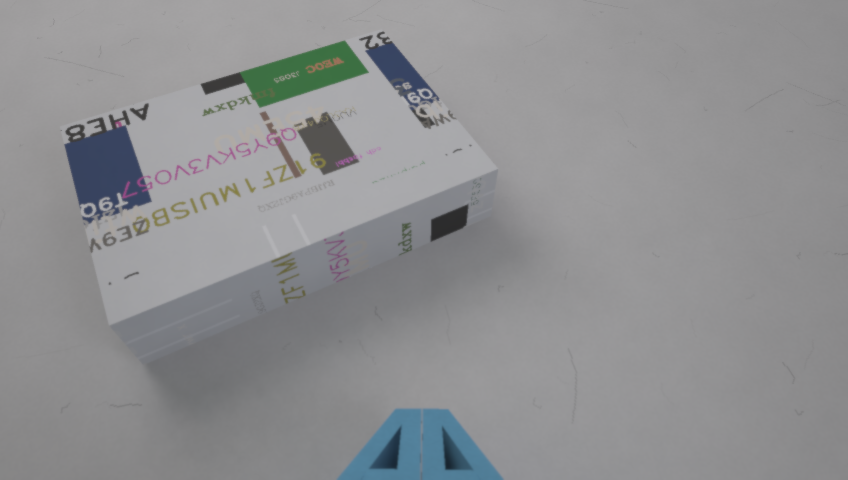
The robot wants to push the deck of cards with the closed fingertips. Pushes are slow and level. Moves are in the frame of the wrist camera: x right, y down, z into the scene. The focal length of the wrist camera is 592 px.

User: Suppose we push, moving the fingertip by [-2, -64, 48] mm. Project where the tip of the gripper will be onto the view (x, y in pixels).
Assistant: [414, 139]

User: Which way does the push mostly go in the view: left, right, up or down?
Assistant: up

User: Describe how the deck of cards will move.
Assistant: It slides, and turns counterclockwise by about 35° (seen from above).
